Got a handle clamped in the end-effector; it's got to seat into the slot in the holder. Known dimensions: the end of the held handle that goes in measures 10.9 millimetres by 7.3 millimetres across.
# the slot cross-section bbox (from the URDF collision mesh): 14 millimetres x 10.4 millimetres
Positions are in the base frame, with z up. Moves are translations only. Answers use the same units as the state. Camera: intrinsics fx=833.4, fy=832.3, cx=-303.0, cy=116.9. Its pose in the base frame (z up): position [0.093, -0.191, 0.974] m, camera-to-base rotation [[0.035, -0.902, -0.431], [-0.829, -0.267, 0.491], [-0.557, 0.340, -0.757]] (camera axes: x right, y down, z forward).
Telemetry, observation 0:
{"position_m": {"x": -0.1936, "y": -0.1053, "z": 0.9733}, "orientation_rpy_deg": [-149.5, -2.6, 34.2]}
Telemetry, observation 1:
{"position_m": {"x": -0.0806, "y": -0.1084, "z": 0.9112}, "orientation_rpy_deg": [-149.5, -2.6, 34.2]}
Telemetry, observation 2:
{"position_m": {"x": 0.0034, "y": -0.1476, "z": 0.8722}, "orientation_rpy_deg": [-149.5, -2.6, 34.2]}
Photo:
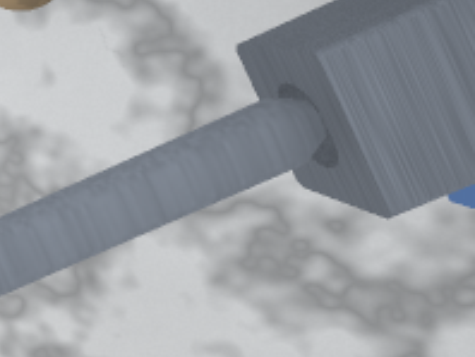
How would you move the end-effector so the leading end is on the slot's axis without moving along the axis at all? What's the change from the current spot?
{"x": -0.0020, "y": 0.0002, "z": -0.0022}
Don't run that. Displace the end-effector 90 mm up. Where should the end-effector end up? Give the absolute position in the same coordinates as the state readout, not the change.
{"x": 0.0034, "y": -0.1476, "z": 0.9622}
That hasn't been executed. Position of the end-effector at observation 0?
{"x": -0.1936, "y": -0.1053, "z": 0.9733}
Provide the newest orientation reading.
[-149.5, -2.6, 34.2]
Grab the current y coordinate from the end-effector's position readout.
-0.1476
